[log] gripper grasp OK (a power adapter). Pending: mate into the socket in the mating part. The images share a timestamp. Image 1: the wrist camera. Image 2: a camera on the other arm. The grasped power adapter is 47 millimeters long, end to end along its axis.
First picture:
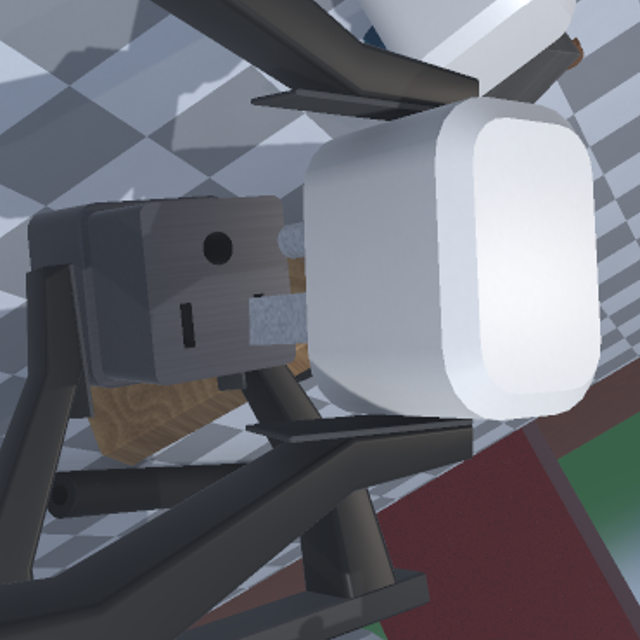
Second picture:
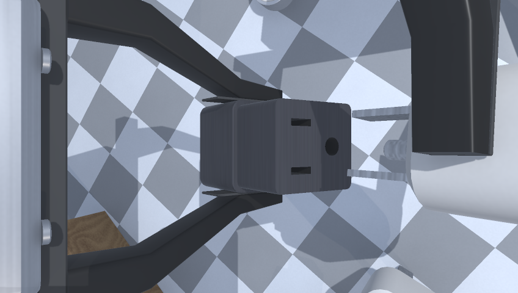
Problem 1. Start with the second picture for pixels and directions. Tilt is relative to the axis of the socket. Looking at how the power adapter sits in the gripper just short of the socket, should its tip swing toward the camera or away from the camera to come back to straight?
Its tip should swing 3° away from the camera.

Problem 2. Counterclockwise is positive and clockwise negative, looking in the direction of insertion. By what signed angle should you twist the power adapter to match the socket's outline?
+6°
